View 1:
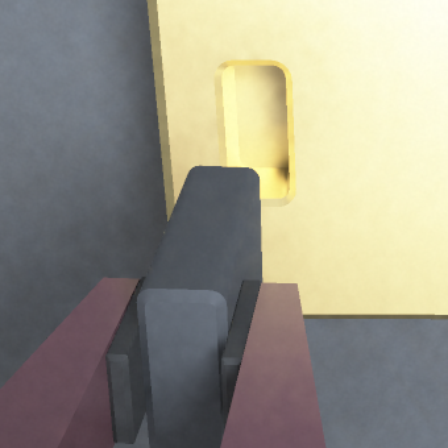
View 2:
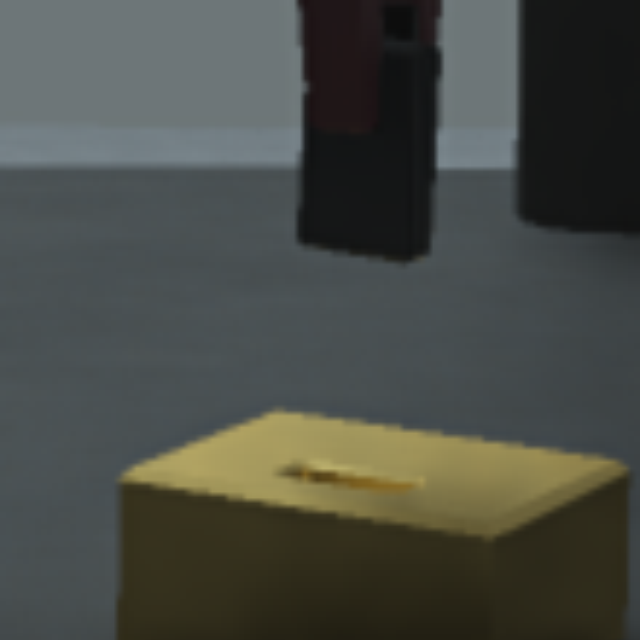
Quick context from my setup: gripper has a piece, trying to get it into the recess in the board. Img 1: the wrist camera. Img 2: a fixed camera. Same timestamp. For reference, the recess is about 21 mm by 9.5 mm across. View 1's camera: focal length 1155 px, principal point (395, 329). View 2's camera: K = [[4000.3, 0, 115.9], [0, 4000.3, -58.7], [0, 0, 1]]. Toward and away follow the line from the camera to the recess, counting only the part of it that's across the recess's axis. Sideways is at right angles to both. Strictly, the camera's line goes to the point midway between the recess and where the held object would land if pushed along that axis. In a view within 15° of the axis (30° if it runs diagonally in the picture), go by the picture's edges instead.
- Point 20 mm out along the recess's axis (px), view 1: (240, 182)
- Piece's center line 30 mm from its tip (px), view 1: (189, 367)
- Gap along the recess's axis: 35.6 mm
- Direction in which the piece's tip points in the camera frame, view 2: [-0.04, 0.99, 0.14]

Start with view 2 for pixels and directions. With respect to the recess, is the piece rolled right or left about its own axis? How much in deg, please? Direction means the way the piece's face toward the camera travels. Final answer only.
Left, 2°
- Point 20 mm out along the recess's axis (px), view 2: (351, 350)
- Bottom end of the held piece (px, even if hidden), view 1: (227, 239)
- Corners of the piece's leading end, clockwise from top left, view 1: (196, 169), (252, 171), (256, 304), (203, 303)

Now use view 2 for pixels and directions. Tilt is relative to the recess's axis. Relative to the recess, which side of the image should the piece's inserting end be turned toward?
Right

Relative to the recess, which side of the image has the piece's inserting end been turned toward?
Left
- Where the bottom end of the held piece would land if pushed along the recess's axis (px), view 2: (359, 478)
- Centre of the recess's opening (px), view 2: (349, 476)

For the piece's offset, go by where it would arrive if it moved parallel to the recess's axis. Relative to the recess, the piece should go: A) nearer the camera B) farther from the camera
B
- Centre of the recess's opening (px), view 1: (256, 135)
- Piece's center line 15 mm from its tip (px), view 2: (368, 155)
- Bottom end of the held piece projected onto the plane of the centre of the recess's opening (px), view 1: (257, 146)
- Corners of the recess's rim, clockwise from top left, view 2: (275, 473), (304, 461), (423, 479), (395, 492)
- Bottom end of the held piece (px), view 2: (363, 251)
